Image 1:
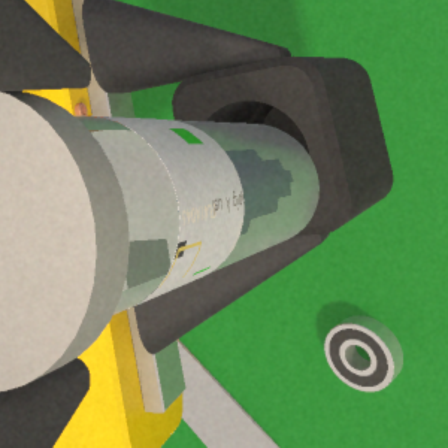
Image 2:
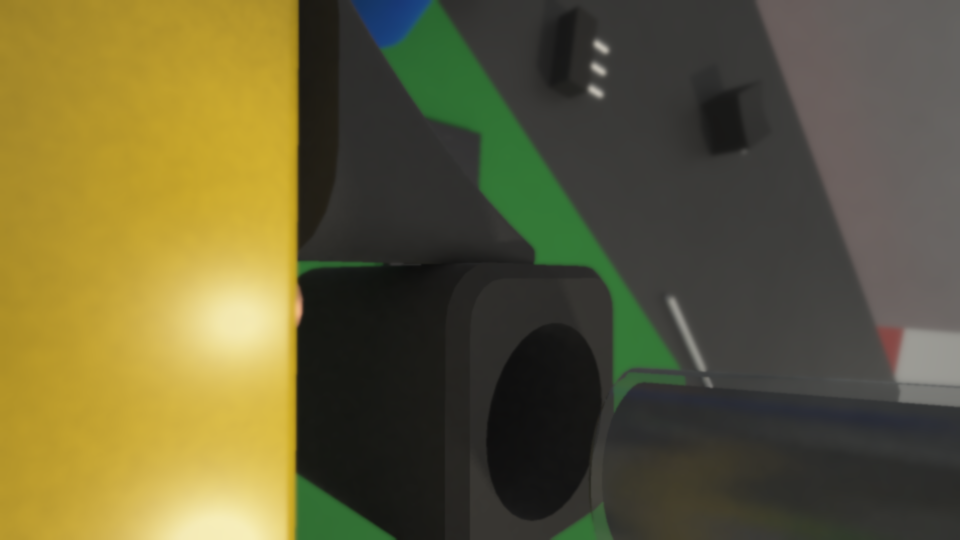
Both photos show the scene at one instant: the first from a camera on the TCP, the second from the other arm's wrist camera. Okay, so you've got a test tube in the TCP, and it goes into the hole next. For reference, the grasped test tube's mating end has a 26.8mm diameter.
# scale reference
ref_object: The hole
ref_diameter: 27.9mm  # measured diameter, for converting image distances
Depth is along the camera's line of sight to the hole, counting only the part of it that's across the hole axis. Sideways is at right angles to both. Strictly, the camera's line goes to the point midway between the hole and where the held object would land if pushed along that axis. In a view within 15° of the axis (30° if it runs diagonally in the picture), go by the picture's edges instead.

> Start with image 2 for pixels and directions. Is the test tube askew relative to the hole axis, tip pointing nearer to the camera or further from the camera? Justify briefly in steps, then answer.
If it were straight, the test tube would be seen about 65° from end-on
It's seen about 67° from end-on
Its rear end leans 67 - 65 = 2° further from the camera, so its tip points nearer to the camera
Answer: nearer
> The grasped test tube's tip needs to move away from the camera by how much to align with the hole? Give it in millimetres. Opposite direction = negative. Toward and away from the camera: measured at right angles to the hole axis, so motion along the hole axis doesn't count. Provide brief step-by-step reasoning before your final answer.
Image 2: tip at x=631, y=466, hole at x=552, y=418
Image 1: tip at x=257, y=183, hole at x=250, y=157
Let g be the gap along the axis, d the offset away from image 2's camera, and s the offset downward in image 2
s ≈ 3.3 mm
In image 2 it looks 11.6 mm out along the axis: 0.83 g + 0.56 d - 0.02 s = 11.6
In image 1 it looks 0.4 mm out along the axis: 0.36 g - 0.81 d + 0.46 s = 0.4
Solving: g = 10.1 mm, d = 5.9 mm
Answer: -5.9
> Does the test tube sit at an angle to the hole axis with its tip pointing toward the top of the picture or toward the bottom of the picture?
down
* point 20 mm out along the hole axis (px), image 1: x=217, y=167
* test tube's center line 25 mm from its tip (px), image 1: x=219, y=189
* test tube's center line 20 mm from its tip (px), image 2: x=805, y=500
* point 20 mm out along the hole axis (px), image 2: x=692, y=454
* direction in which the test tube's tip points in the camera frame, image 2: [-0.76, 0.08, 0.65]
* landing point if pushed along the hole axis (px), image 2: x=568, y=447
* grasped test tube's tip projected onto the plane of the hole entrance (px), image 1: x=272, y=177
